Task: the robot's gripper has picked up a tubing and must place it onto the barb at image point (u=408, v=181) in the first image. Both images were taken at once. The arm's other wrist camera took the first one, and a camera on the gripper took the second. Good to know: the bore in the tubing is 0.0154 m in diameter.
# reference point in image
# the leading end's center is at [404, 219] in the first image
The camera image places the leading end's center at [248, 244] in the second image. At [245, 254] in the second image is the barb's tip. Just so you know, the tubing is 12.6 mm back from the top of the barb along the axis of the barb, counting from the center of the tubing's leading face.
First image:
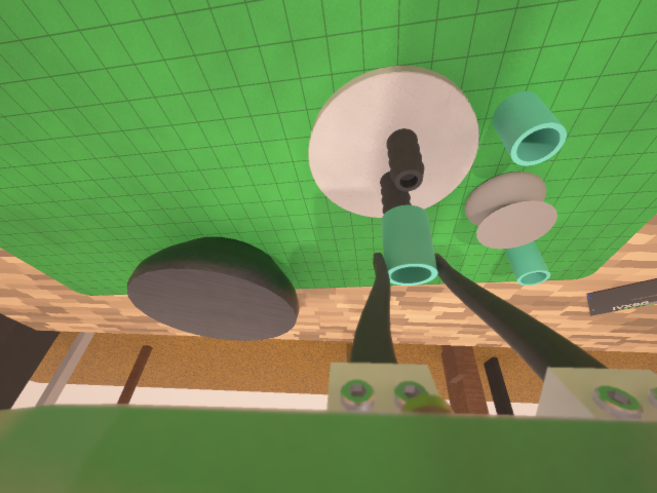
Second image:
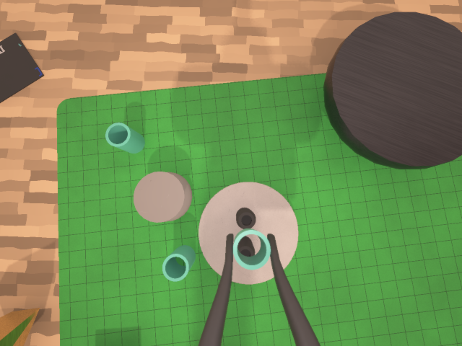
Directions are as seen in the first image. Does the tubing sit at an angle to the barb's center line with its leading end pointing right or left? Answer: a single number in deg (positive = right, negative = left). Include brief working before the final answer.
Leading end at [404, 219]
20 mm back along its center line: [409, 260]
If it were straight, that would be at [409, 256]
The difference has a component of 1.3 px left
At about 2.64 px/mm, that's 1.3 / 2.64 = 0.5 mm
Its back end leans asin(0.5 / 20) = 1° that way, so its leading end points right
Answer: 1

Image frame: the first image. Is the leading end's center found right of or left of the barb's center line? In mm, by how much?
left, 4.3 mm

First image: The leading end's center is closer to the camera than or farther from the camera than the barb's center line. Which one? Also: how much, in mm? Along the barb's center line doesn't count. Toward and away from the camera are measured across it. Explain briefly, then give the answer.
The first image: leading end at [404, 219], barb at [408, 181]
The second image: leading end at [248, 244], barb at [245, 254]
Let g be the gap along the axis, d the offset away from the first image's camera, and s the offset to the right in the first image
s ≈ -4.3 mm
In the first image it looks 15.3 mm out along the axis: 0.65 g + 0.76 d + 0.02 s = 15.3
In the second image it looks -6.0 mm out along the axis: 0.28 g - 0.96 d + 0.09 s = -6.0
Solving: g = 12.6 mm, d = 9.5 mm
Answer: farther, 9.5 mm

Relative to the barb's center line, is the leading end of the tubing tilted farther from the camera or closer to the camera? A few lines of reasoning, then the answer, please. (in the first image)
Leading end at [404, 219]
20 mm back along its center line: [409, 260]
If it were straight, that would be at [409, 256]
The difference has a component of 3.6 px farther from the camera
At about 1.47 px/mm, that's 3.6 / 1.47 = 2.4 mm
Its back end leans asin(2.4 / 20) = 7° that way, so its leading end points closer to the camera
Answer: closer
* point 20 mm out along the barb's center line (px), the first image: [414, 214]
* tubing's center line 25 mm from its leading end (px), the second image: [251, 249]
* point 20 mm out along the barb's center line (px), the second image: [247, 264]
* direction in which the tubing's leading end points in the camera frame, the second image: [0.00, 0.23, 0.97]
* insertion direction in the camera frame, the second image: [-0.01, 0.11, 0.99]
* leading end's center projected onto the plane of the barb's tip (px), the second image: [247, 239]
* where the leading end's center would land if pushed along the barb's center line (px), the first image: [401, 198]

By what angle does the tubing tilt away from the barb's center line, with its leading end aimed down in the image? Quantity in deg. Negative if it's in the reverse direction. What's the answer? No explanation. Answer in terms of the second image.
7

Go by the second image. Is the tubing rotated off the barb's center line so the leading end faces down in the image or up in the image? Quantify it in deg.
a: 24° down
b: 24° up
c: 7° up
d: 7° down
d
